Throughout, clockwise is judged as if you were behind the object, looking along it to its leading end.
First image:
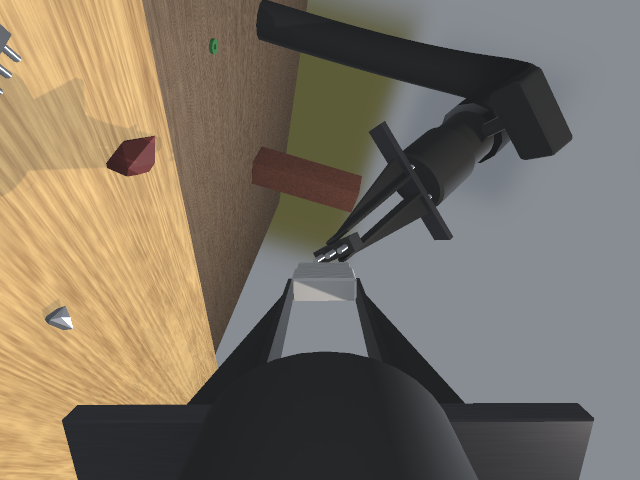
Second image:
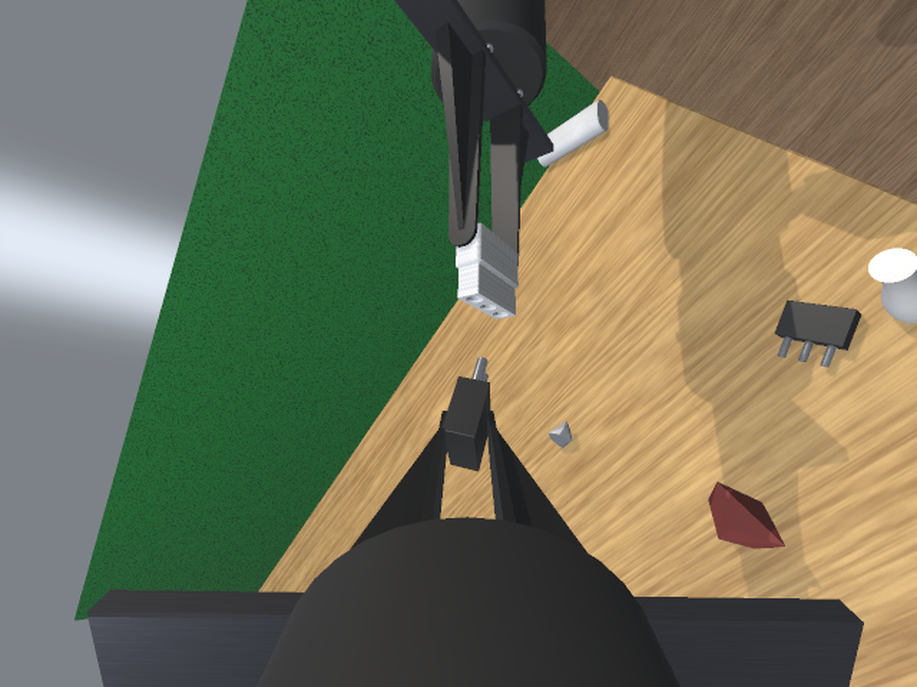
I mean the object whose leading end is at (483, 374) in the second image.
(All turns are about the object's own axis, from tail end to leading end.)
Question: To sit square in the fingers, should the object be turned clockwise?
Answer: Yes
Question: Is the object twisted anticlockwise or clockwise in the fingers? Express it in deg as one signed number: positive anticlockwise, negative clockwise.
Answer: 4
